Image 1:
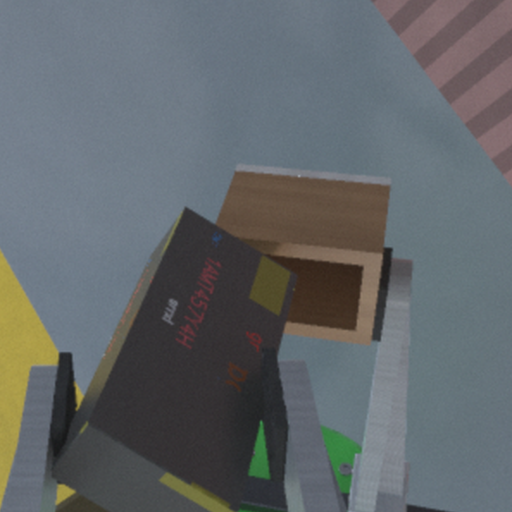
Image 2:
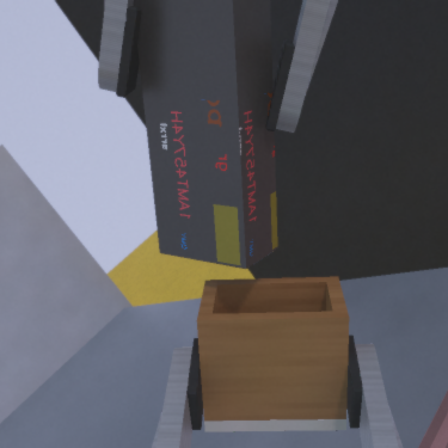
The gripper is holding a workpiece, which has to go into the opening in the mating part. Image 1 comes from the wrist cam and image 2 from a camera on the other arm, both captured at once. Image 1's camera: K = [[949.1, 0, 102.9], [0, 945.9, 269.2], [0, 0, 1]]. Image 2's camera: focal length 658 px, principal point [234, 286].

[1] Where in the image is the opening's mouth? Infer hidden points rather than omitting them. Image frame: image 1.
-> [291, 290]

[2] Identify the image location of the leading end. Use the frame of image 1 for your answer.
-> [222, 264]

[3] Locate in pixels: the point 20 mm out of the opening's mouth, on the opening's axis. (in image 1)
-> [278, 345]

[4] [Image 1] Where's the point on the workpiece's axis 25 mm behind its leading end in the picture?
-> [196, 335]

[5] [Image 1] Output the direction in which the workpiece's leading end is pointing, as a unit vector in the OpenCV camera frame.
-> [0.30, -0.57, 0.77]

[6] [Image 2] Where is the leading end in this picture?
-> [218, 251]

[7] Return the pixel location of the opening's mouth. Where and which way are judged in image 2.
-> [271, 297]

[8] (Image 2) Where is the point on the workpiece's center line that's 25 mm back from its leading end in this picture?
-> [212, 161]

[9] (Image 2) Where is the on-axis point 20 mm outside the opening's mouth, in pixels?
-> [270, 225]

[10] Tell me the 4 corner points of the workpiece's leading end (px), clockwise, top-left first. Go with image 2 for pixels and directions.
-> [159, 253], [194, 235], [277, 249], [246, 269]

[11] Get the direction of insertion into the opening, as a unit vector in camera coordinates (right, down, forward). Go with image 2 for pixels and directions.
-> [0.04, 0.92, 0.40]

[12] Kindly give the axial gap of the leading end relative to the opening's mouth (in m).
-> 0.0091 m

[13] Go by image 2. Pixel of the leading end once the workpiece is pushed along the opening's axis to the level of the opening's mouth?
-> [220, 281]

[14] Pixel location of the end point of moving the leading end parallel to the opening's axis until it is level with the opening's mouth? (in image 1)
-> [230, 242]

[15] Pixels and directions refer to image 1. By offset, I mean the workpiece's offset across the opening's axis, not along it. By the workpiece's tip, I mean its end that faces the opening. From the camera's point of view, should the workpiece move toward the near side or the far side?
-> Toward the far side.

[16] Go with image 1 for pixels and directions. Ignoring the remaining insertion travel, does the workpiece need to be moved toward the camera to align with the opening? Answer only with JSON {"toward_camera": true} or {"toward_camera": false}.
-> {"toward_camera": false}

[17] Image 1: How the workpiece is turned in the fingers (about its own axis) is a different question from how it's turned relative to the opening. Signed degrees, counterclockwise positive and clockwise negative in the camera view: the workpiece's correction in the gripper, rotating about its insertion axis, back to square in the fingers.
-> 30°

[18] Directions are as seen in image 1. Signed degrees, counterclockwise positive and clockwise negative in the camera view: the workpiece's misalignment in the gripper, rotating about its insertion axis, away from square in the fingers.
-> -30°

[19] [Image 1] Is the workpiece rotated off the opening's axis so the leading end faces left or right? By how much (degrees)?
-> right, 1°

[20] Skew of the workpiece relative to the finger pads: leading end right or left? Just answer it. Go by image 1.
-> right

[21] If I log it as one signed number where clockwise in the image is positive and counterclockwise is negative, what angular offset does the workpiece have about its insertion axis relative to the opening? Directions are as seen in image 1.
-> 30°

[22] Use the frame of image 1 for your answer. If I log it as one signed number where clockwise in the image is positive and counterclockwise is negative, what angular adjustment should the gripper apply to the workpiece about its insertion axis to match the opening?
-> -30°

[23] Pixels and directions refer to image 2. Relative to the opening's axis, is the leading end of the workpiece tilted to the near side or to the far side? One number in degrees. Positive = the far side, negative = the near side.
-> 0
